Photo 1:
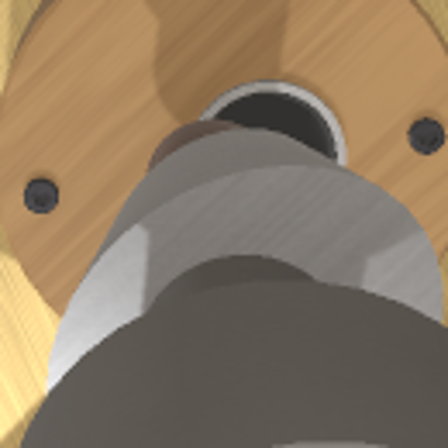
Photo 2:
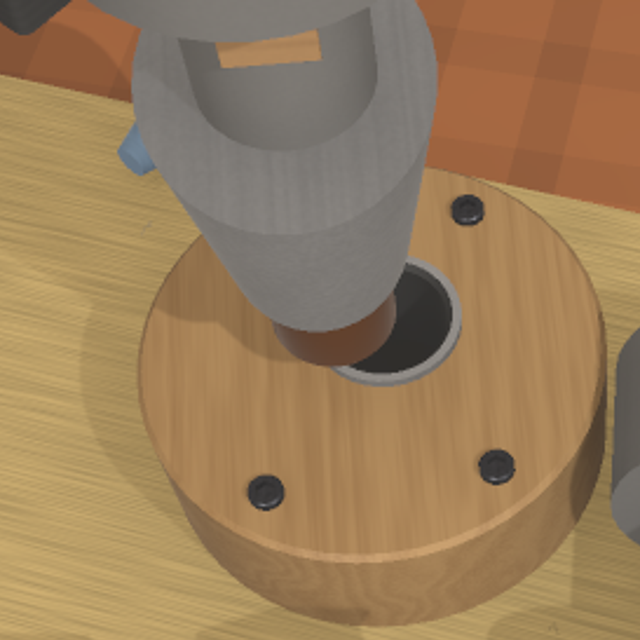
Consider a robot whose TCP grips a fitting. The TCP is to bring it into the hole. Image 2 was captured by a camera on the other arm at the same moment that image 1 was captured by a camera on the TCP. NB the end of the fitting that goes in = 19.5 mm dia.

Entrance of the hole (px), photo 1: (267, 159)
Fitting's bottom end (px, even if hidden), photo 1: (210, 178)
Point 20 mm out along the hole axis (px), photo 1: (282, 197)
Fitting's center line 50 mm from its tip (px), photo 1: (237, 323)
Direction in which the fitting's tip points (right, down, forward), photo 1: [0.01, -0.31, 0.95]
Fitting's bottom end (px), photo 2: (334, 315)
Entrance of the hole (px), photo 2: (385, 316)
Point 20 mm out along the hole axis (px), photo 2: (370, 243)
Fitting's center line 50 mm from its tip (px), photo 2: (292, 111)
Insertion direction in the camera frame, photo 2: [0.01, 0.43, 0.90]
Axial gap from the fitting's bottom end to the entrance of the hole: 12 mm
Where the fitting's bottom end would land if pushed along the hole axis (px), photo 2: (344, 355)
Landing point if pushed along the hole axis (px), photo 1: (205, 157)
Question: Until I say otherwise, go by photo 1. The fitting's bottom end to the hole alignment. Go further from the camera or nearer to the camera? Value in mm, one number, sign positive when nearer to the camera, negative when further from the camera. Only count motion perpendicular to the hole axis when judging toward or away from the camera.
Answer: -3
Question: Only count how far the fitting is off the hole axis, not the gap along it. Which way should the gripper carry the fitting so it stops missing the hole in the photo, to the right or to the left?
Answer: It should carry it to the right.
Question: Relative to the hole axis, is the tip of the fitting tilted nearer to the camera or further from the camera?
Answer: Nearer
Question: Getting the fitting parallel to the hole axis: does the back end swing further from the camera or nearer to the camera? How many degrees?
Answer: Nearer, 2°
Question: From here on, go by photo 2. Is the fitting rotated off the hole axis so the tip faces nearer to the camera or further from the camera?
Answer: Further
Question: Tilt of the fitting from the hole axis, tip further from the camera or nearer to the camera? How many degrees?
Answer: Further, 2°
